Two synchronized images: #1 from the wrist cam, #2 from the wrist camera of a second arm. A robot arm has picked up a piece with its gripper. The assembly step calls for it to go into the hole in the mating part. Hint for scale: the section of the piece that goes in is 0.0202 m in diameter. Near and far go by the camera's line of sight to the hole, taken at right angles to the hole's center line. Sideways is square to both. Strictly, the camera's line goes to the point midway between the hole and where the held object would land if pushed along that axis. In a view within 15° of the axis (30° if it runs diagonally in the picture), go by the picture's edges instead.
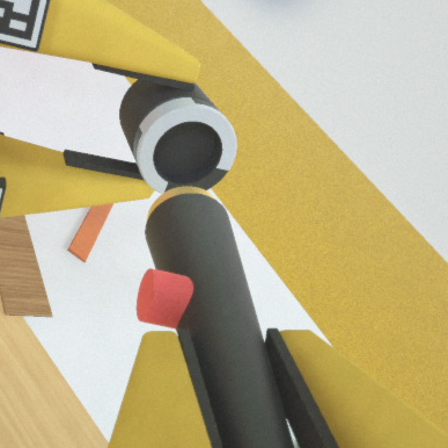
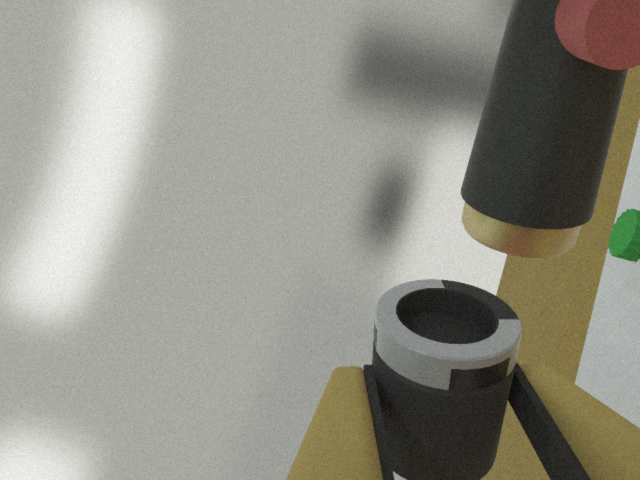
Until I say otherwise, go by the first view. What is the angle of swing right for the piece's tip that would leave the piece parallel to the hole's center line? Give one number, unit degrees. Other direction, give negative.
-5
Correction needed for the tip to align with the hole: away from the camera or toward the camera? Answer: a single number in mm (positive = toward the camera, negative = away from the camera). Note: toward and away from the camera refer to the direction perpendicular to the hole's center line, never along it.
4.6
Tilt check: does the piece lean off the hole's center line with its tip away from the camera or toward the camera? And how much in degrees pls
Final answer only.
Away, 3°
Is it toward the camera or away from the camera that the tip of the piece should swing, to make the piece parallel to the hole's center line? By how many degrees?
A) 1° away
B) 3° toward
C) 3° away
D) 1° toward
B
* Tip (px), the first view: [183, 217]
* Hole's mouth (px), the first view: [187, 154]
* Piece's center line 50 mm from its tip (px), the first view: [225, 352]
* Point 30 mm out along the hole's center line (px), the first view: [219, 205]
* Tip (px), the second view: [516, 230]
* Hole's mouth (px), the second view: [446, 313]
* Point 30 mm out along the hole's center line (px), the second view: [463, 176]
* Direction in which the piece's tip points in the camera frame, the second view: [-0.02, 0.86, 0.51]
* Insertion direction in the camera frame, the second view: [0.01, 0.91, 0.42]
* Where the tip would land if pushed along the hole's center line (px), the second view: [499, 322]
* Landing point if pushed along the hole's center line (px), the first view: [165, 181]
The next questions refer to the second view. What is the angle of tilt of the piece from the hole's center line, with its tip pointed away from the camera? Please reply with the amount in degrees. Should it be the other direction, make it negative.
5
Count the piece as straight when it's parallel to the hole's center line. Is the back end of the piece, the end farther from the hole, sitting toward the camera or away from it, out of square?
Toward the camera
